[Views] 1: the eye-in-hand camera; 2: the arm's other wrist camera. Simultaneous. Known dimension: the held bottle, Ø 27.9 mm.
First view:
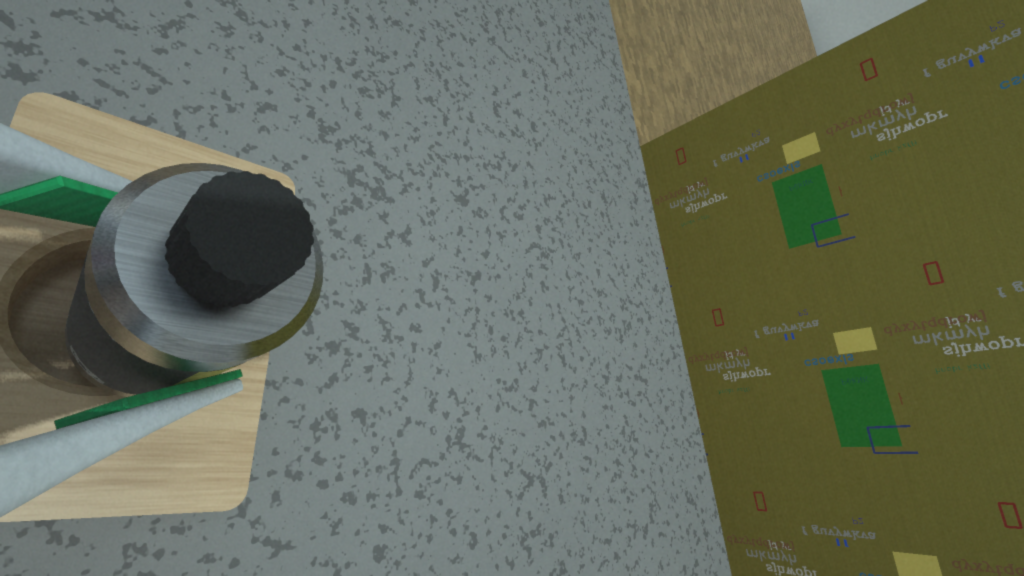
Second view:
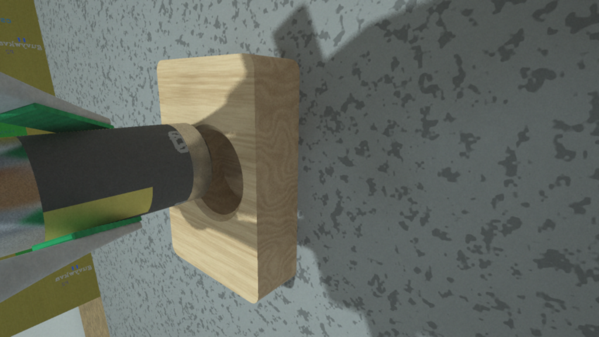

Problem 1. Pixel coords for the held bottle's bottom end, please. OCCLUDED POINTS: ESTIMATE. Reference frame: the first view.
(150, 332)
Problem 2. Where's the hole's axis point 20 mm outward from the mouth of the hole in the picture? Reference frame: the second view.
(155, 186)
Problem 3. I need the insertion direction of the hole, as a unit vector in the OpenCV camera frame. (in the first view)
[-0.66, 0.24, 0.71]
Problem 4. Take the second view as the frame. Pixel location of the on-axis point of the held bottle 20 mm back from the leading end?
(137, 171)
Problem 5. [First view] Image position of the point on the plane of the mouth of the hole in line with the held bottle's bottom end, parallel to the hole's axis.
(148, 333)
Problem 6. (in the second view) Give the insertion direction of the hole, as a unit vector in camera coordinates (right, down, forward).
[0.63, -0.17, 0.76]
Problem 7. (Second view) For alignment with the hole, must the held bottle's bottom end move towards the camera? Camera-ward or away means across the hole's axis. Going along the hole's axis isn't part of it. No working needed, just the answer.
Yes
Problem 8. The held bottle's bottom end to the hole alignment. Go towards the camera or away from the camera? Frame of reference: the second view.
Towards
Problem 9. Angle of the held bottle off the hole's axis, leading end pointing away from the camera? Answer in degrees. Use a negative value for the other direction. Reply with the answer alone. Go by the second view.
0
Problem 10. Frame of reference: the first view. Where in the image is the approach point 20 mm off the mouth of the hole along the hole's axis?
(125, 286)
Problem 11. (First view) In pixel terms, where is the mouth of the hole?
(112, 308)
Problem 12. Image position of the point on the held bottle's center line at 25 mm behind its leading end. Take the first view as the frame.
(174, 307)
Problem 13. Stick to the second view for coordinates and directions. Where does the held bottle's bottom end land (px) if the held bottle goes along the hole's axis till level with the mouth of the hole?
(198, 159)
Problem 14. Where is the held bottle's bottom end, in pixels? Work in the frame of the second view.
(193, 160)
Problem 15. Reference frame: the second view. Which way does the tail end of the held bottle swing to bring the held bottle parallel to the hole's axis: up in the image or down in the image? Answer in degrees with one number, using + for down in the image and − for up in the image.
0
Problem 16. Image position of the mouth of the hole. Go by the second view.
(210, 173)
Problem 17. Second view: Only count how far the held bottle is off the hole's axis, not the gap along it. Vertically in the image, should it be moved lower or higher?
Lower
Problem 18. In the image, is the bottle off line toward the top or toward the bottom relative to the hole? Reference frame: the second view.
Toward the top
